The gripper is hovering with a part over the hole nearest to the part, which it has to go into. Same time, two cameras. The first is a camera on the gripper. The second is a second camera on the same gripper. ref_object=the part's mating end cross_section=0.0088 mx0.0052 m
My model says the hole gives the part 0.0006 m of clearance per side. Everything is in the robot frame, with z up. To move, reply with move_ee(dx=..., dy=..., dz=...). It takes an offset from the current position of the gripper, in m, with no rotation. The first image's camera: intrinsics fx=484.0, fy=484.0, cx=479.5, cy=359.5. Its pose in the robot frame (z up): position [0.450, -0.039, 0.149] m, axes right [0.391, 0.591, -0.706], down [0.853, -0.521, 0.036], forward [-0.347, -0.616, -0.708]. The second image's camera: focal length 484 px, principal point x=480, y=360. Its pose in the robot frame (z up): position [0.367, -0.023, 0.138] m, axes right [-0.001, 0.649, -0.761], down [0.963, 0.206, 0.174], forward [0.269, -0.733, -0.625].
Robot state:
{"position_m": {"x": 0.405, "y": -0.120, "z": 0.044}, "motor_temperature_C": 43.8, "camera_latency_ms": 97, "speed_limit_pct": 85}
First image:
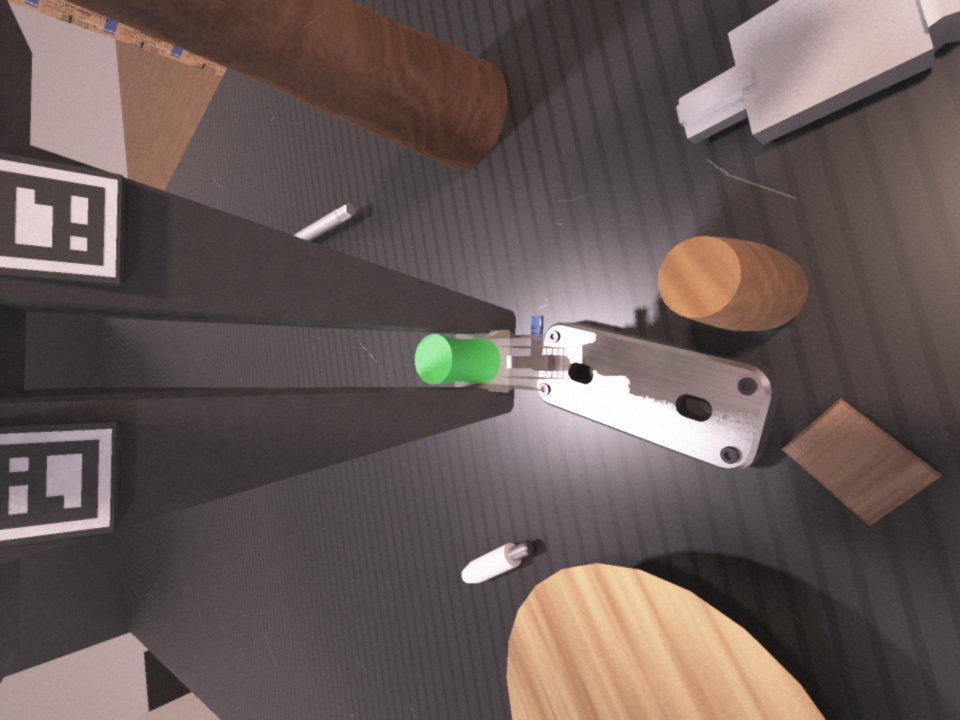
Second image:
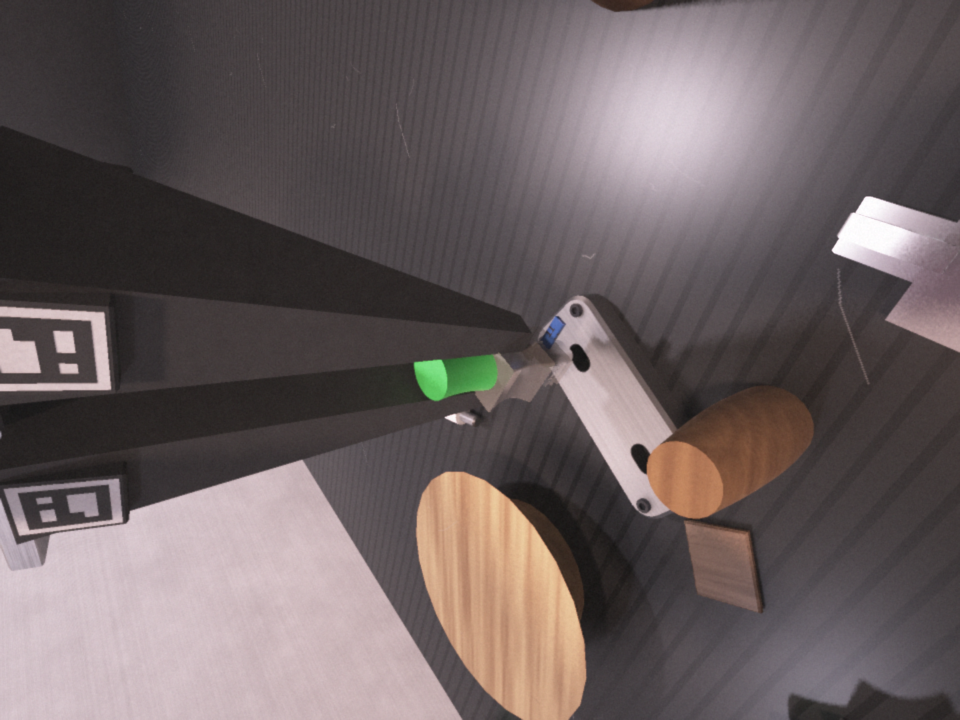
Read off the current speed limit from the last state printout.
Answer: 85%

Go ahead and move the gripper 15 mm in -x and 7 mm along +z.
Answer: move_ee(dx=-0.015, dy=0.000, dz=0.007)

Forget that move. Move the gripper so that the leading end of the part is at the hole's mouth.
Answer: move_ee(dx=0.004, dy=-0.001, dz=-0.009)
